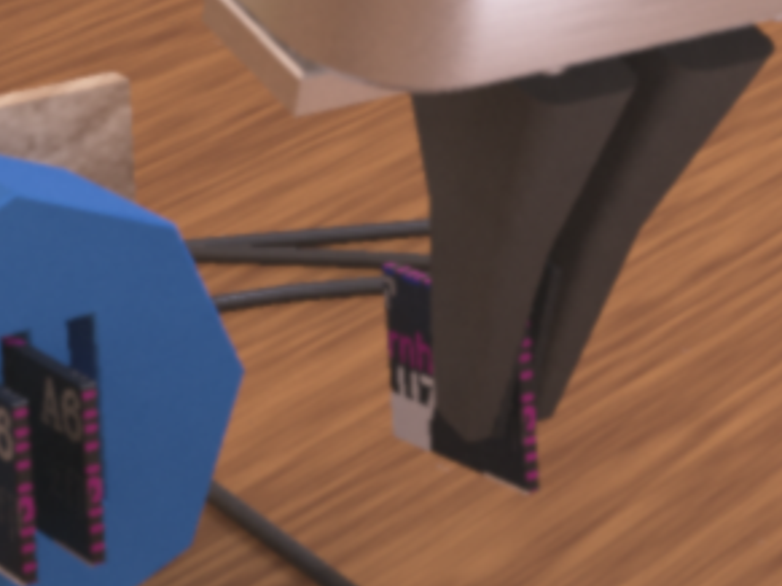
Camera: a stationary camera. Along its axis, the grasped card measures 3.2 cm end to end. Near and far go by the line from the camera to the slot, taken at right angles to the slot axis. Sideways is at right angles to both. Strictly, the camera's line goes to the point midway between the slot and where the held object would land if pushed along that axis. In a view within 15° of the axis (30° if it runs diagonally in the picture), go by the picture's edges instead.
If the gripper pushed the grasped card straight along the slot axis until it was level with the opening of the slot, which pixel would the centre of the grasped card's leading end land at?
x=367, y=335
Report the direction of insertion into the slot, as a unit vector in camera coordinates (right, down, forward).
[-0.61, -0.20, 0.77]
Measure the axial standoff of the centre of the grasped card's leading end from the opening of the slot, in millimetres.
6 mm
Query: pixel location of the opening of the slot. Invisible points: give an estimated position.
x=86, y=412
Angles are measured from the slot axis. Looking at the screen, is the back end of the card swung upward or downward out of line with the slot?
upward
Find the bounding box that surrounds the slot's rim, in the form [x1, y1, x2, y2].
[67, 315, 105, 508]
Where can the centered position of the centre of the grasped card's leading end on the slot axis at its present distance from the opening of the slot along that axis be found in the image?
x=111, y=427
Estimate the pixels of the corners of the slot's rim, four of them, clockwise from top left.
x=67, y=321, x=94, y=315, x=105, y=501, x=78, y=508
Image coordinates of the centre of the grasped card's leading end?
x=393, y=348
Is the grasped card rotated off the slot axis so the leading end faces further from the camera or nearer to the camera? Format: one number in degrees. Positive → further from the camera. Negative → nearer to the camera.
2
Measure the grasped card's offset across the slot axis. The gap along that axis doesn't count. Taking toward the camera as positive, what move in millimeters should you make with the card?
34 mm
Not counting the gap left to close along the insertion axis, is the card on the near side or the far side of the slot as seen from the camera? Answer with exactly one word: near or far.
far
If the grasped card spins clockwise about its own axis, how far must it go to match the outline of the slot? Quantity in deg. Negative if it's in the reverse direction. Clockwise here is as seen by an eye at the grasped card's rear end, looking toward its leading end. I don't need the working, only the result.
0
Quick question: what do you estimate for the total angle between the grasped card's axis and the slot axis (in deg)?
3°
